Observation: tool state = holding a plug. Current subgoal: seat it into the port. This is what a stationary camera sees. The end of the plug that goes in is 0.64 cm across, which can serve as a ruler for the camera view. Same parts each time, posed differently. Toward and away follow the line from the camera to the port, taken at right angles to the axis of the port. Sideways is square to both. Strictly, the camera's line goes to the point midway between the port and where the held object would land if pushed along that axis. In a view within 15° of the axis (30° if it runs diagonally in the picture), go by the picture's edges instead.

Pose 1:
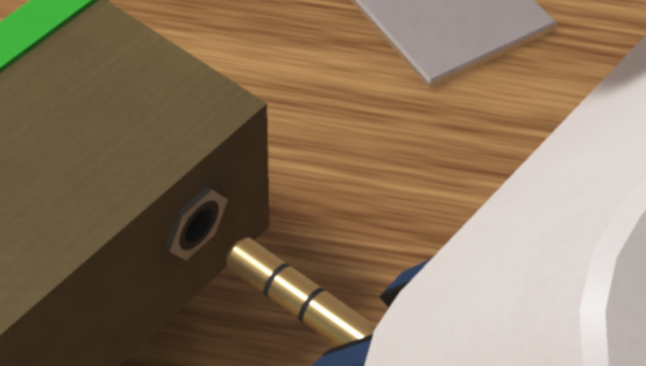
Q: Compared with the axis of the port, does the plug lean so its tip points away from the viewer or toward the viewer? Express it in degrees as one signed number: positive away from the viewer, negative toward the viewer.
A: 0.0

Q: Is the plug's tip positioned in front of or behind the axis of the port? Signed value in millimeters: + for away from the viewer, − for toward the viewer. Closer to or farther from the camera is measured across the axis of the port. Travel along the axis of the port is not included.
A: 0

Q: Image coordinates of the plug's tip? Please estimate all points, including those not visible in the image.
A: (235, 251)

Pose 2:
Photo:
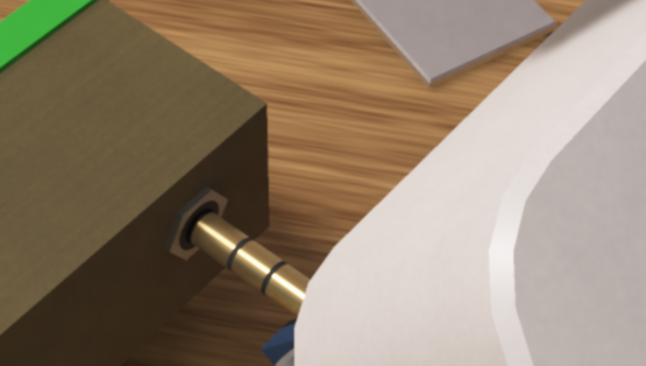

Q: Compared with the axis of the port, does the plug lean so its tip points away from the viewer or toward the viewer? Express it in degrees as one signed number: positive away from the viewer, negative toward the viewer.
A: 0.0

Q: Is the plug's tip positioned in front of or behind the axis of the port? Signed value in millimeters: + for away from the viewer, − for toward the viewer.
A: 0

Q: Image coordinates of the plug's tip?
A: (199, 225)

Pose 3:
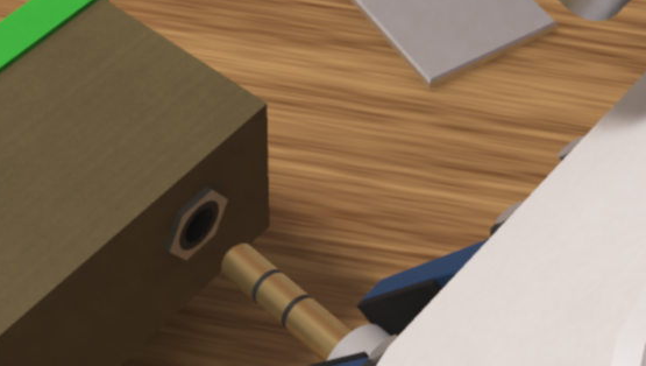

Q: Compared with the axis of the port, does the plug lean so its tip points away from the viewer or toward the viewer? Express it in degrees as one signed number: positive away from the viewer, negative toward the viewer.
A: +12.7

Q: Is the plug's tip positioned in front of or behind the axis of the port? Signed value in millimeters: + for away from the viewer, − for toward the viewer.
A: -4

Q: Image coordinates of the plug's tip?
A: (233, 257)

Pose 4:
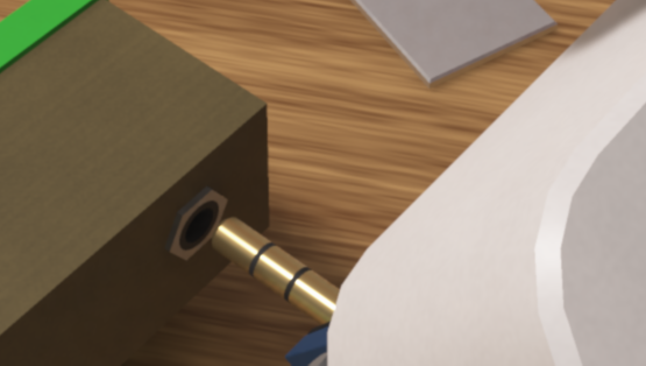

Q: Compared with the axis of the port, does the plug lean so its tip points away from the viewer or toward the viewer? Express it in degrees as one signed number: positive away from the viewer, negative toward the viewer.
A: -0.4

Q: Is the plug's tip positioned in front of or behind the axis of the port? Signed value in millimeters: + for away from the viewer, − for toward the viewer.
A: -3

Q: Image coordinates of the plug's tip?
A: (220, 230)

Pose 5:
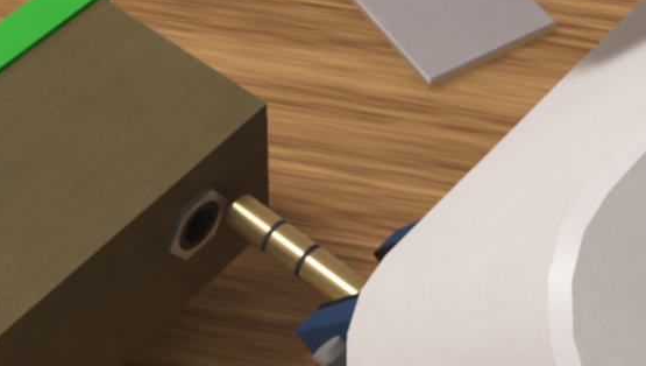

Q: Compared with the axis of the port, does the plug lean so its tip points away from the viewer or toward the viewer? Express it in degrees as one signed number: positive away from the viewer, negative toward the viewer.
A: -1.0

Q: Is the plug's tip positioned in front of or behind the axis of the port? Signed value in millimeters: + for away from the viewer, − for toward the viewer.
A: +5

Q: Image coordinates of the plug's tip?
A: (234, 207)

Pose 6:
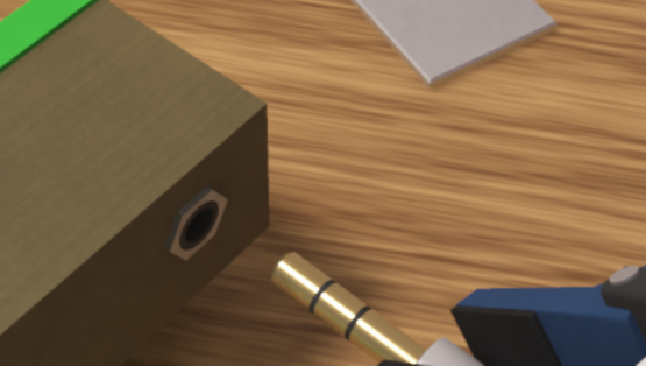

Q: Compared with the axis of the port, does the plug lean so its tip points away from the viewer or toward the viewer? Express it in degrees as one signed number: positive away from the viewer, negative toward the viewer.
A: -2.7

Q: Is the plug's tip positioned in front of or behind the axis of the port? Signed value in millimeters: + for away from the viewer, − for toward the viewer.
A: +1

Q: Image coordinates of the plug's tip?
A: (279, 265)

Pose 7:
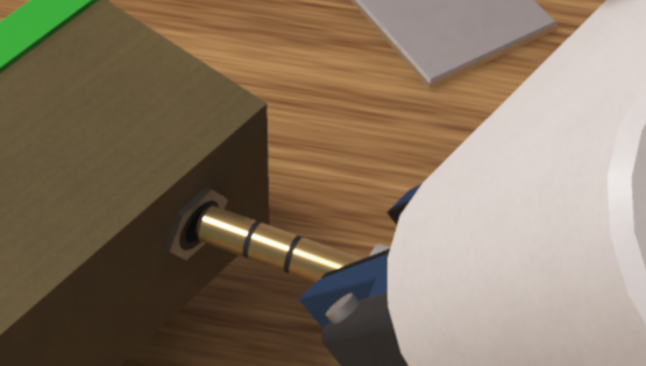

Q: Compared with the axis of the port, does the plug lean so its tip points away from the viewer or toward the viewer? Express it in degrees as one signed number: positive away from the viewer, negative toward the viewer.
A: -7.5

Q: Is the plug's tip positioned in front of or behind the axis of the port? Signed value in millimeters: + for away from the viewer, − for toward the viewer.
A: -1

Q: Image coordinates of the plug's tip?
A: (202, 221)

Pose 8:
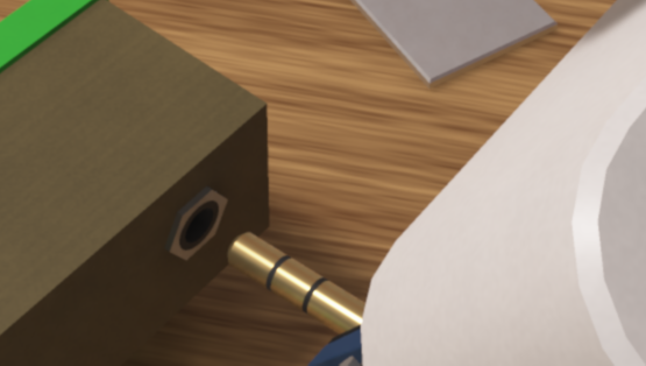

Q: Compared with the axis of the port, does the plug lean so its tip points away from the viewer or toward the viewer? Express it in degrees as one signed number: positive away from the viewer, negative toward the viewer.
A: +1.3

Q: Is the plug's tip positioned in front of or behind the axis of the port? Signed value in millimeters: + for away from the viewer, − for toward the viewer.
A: -1

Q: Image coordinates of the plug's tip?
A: (236, 246)
